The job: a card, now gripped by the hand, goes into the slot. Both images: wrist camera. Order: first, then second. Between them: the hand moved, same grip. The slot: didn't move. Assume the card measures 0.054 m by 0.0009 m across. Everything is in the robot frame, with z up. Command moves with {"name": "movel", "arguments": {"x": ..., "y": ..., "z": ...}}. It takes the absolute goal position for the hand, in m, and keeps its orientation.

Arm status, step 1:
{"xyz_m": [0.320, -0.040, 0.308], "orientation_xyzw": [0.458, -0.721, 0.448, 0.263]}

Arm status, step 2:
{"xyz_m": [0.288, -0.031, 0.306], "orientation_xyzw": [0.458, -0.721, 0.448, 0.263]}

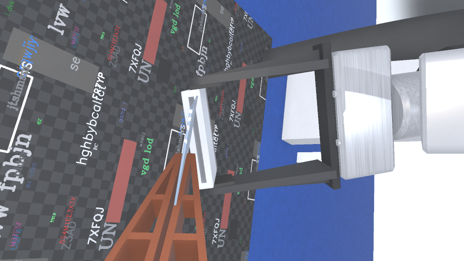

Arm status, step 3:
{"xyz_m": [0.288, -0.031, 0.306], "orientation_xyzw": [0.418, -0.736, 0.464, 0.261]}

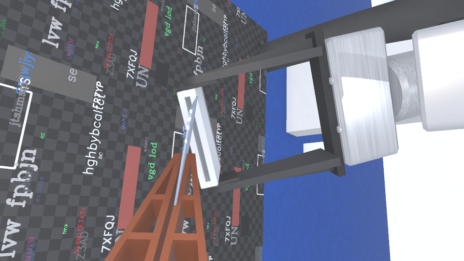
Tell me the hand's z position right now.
0.306 m
